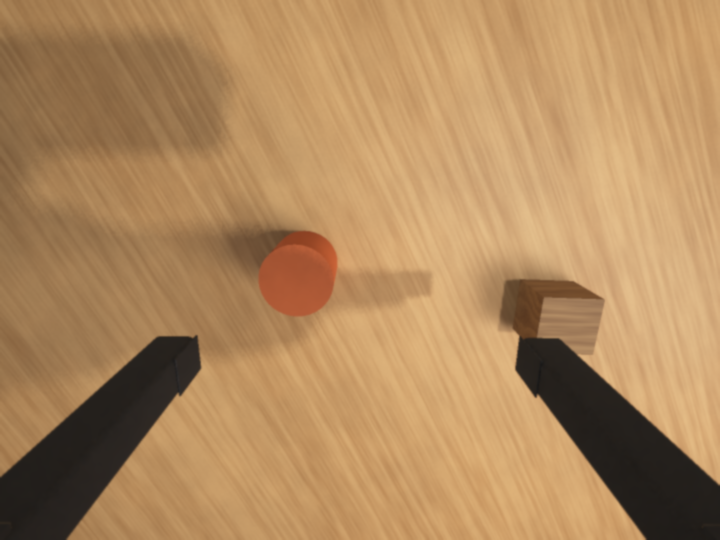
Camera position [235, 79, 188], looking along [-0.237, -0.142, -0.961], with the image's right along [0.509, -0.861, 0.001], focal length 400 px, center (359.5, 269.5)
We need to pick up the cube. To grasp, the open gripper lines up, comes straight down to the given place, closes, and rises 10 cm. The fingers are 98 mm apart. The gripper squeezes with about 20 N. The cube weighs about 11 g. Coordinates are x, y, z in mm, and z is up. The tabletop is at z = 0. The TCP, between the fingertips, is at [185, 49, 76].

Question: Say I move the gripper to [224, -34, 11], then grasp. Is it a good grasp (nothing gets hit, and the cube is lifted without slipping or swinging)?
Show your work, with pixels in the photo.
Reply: Open fingertips: [449, 302] and [657, 303]
Their height above the table: 11 mm
Way in: clear.
The fingers overlap it by 15 mm from their tips.
Width at the pads: 26 mm
Once gripped, the pads press on it head-on.
Weight: about 11 g
Center of mass: [554, 315], 5 mm horizontally from the middle of where it's gripped
The pads can hold that.
Answer: Yes

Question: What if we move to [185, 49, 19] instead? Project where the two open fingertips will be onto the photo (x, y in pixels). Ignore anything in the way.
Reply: [249, 291] and [468, 292]

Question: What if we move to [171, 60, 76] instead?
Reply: [147, 369] and [460, 370]

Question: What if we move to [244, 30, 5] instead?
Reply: [354, 194] and [571, 195]

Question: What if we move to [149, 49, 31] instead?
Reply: [205, 366] and [429, 367]

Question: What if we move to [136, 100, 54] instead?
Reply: [42, 363] and [305, 364]

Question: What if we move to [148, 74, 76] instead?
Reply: [82, 404] and [386, 405]

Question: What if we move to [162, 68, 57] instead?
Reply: [145, 351] and [415, 352]

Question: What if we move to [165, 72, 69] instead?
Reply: [118, 358] and [417, 359]
